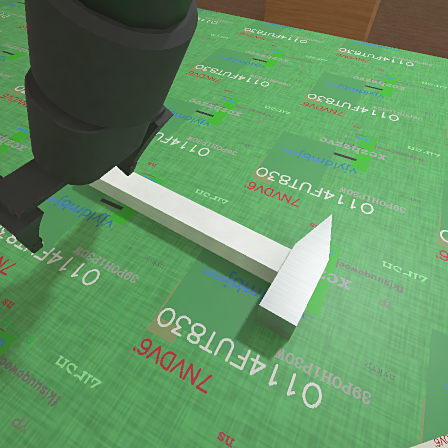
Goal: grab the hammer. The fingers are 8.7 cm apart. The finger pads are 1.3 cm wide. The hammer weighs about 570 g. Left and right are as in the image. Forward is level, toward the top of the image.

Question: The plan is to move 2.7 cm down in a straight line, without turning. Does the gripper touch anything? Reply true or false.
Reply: true
